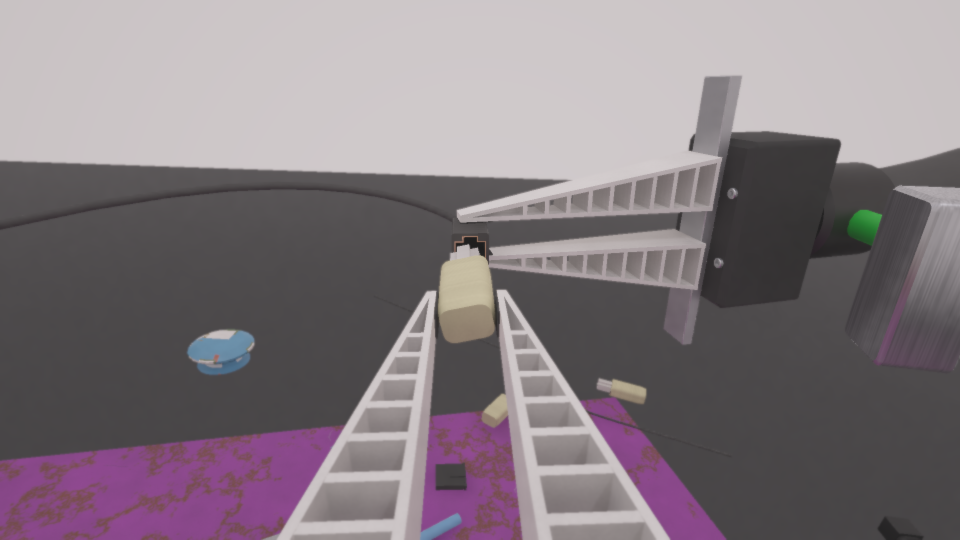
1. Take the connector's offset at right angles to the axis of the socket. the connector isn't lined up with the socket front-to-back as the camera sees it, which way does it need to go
forward, toward the camera
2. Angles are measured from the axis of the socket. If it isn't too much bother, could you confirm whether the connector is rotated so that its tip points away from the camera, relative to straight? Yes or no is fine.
No
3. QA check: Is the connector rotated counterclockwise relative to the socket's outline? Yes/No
Yes
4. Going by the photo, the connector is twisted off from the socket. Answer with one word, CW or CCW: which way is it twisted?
CCW
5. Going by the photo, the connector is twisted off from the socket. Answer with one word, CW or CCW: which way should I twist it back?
CW
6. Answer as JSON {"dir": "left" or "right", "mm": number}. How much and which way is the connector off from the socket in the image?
{"dir": "left", "mm": 1.9}
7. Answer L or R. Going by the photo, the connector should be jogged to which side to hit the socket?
R
